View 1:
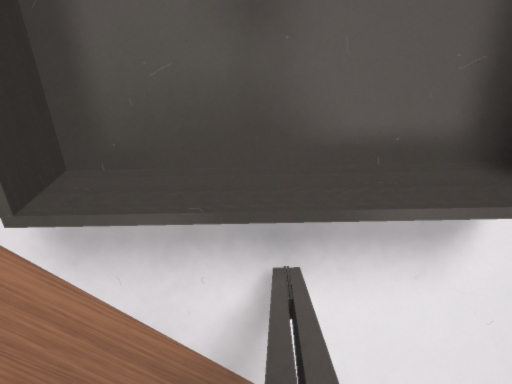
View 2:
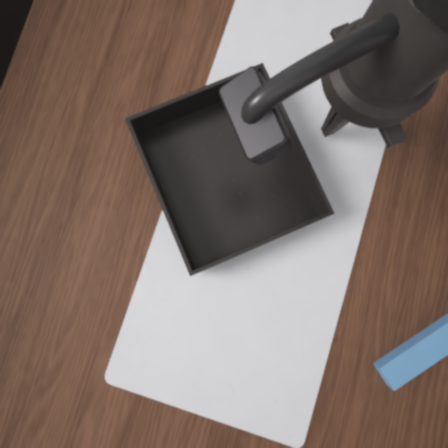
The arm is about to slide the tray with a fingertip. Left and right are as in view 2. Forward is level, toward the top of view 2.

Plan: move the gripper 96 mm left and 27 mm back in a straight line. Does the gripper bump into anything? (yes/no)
yes
